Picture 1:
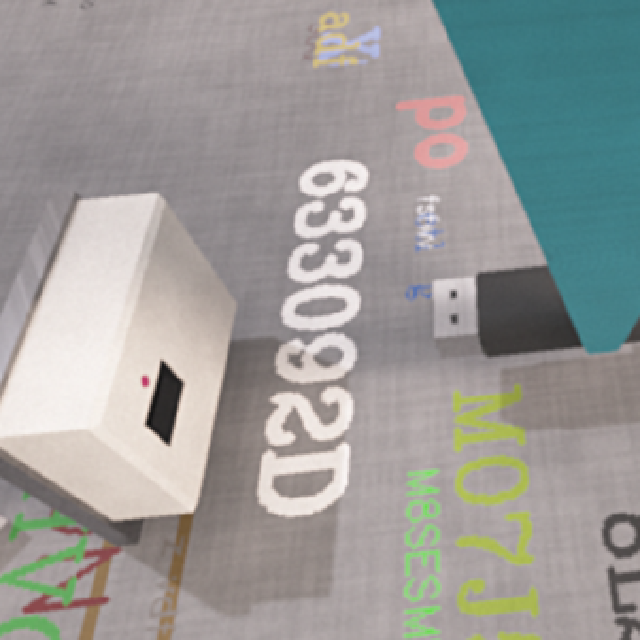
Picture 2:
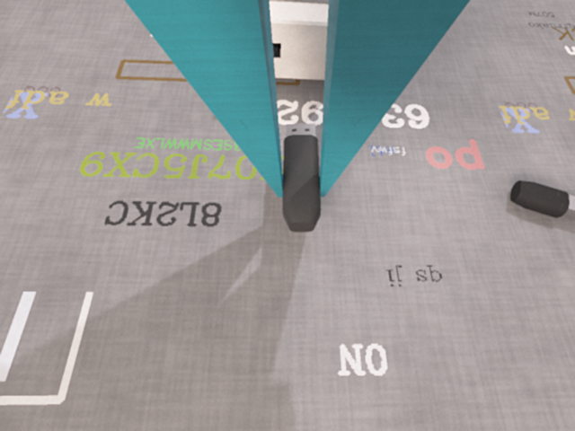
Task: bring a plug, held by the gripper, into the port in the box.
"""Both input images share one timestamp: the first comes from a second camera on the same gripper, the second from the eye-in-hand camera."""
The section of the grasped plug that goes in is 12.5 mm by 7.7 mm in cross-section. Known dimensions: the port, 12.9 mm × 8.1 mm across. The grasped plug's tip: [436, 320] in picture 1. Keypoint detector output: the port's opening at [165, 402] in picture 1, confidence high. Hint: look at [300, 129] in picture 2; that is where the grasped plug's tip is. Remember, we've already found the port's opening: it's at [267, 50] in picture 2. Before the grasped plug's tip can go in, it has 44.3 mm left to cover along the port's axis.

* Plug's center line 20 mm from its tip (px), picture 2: [301, 166]
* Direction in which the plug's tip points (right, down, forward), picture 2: [0.00, -0.88, 0.48]
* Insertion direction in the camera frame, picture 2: [0.00, -0.88, 0.48]
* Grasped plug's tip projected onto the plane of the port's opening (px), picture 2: [300, 61]
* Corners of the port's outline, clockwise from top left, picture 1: [161, 357], [184, 383], [169, 447], [144, 424]

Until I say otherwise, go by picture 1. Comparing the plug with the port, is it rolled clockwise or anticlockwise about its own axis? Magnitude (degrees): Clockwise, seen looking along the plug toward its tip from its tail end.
4.5° anticlockwise
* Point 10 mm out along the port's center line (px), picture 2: [266, 64]

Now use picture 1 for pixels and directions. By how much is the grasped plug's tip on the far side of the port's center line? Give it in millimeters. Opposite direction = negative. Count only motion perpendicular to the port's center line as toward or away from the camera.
+14

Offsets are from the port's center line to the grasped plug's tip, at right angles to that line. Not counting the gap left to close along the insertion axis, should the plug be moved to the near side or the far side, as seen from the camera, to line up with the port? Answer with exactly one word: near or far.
near

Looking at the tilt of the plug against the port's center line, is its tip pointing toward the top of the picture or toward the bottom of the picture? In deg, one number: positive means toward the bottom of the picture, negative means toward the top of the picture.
+0.1
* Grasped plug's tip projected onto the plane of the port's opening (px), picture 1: [199, 343]
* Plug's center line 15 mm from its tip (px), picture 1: [516, 311]
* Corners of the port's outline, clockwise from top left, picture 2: [253, 41], [281, 43], [280, 58], [254, 56]
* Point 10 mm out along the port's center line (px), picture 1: [225, 396]
